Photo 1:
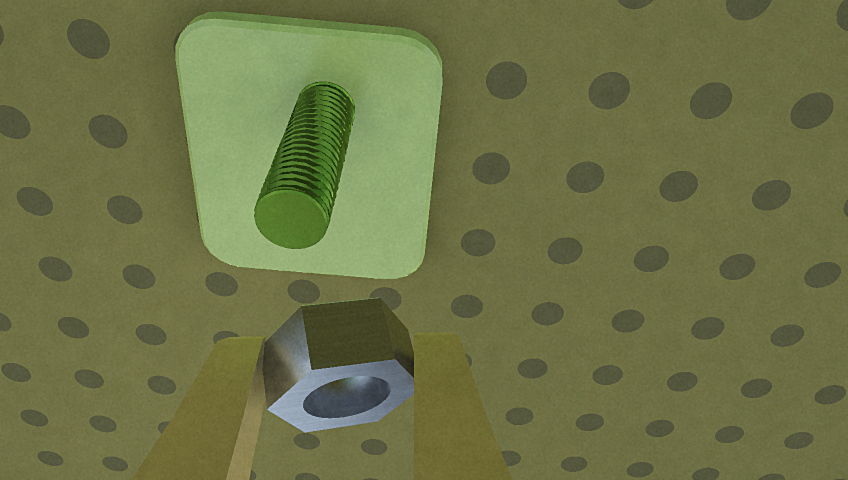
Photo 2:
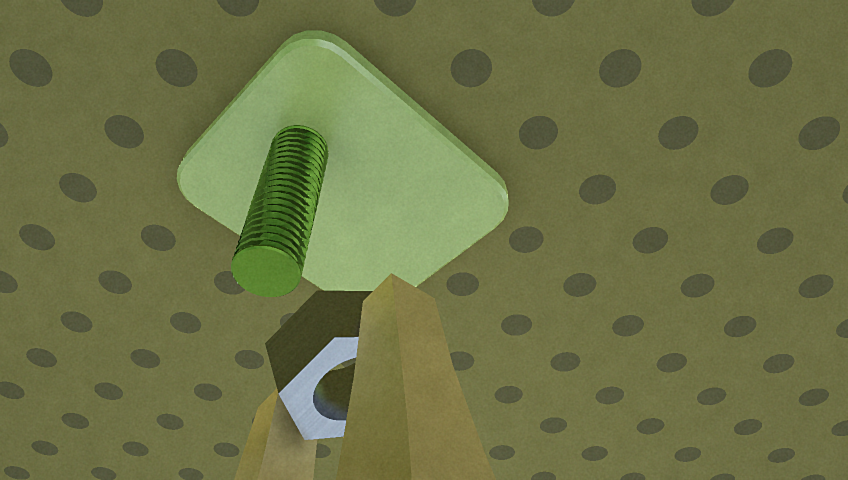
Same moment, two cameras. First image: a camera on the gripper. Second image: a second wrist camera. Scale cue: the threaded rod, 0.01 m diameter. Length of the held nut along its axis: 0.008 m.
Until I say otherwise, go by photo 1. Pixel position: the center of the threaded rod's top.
(290, 221)
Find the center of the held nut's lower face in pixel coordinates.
(335, 335)
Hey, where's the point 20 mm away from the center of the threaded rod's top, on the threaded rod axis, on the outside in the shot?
(256, 332)
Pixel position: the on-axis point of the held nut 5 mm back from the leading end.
(342, 371)
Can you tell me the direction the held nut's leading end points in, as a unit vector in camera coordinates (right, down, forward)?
[-0.23, -0.78, 0.59]
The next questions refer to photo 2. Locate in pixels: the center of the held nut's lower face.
(338, 339)
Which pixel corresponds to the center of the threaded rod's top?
(265, 273)
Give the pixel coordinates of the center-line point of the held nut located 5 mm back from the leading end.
(348, 367)
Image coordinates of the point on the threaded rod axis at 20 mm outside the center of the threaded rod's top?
(232, 390)
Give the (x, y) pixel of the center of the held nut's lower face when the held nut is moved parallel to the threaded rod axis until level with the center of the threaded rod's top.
(347, 276)
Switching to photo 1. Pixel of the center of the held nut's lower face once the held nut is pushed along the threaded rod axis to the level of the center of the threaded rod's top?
(347, 274)
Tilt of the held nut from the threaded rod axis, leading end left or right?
left
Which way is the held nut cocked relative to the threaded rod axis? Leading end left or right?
left
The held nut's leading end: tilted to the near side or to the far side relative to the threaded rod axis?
near side
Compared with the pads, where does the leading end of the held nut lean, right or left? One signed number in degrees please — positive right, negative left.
-13
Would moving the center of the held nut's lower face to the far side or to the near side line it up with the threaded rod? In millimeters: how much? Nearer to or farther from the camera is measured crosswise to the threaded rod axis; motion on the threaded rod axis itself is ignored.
near side, 6.8 mm
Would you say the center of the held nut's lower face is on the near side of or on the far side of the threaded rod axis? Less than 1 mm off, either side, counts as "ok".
far side
